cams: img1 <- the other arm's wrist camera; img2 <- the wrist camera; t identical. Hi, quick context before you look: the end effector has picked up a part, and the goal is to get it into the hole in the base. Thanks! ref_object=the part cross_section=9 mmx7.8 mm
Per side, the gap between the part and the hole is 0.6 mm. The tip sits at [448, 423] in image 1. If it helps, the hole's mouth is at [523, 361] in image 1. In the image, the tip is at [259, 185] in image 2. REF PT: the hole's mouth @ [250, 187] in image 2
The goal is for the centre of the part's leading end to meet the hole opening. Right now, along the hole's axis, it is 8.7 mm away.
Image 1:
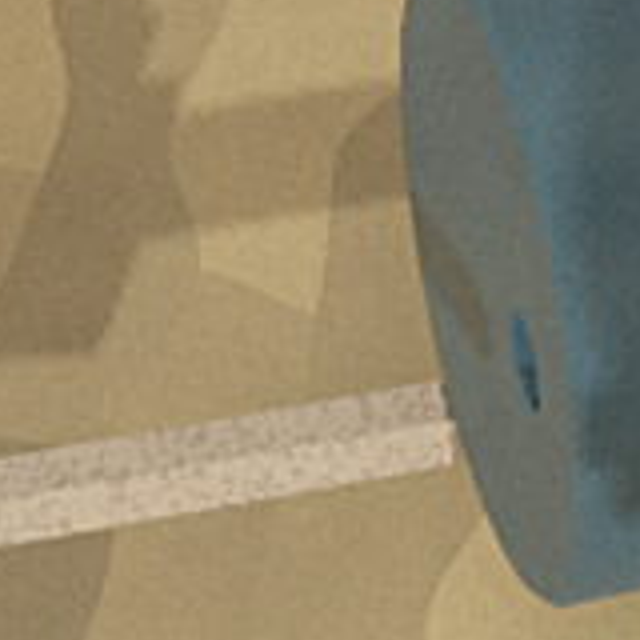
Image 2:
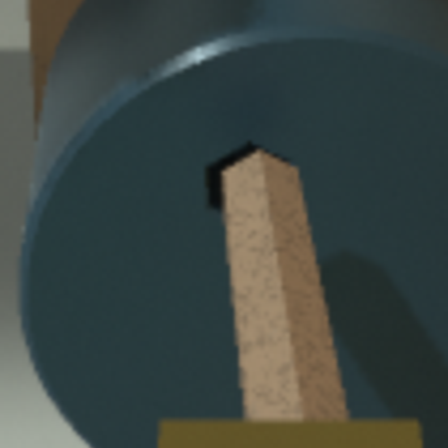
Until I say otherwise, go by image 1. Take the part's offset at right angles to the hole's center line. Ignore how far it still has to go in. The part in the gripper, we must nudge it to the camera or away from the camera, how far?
Away from the camera, 2 mm.

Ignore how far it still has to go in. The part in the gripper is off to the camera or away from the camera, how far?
To the camera, 2 mm.

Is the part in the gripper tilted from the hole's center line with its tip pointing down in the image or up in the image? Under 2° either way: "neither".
neither
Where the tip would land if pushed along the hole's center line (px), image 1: [537, 404]
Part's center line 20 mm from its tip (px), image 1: [237, 460]

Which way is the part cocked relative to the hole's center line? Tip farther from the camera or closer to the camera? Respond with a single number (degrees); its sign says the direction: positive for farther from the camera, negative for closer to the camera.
-1

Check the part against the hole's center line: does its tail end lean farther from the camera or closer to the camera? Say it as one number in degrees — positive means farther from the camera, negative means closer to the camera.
1
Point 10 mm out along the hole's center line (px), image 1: [421, 382]
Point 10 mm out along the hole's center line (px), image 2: [256, 232]

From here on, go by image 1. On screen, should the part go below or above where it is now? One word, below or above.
above
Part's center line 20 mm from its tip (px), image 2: [276, 293]
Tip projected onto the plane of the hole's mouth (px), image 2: [253, 148]
